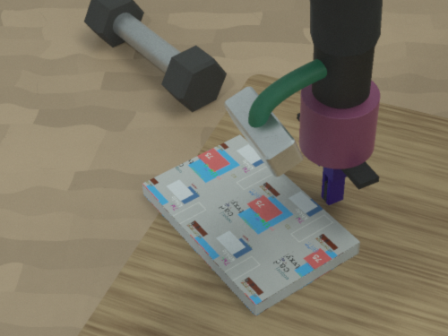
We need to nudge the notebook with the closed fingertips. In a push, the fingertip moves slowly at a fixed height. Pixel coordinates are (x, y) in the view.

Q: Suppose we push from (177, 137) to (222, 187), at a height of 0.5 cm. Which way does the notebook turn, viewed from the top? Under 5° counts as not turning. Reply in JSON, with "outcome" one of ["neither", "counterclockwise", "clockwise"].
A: {"outcome": "neither"}
